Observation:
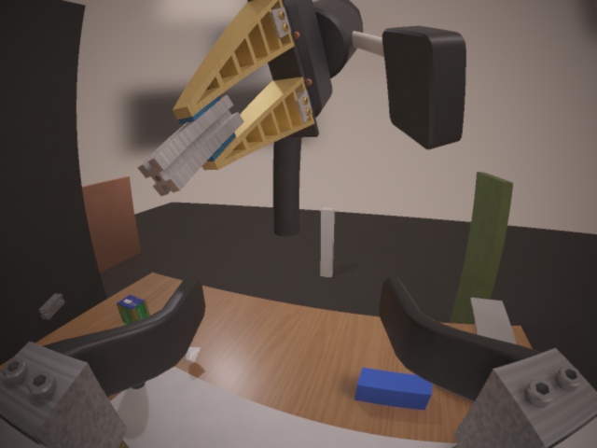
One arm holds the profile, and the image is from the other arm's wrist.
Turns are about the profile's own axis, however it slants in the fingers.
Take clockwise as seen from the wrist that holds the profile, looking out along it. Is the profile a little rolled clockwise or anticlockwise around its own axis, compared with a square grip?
clockwise
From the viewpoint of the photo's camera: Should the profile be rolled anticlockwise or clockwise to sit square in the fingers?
clockwise
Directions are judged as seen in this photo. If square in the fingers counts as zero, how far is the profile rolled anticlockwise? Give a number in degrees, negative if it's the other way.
14
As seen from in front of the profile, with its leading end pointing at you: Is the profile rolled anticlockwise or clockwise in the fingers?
anticlockwise
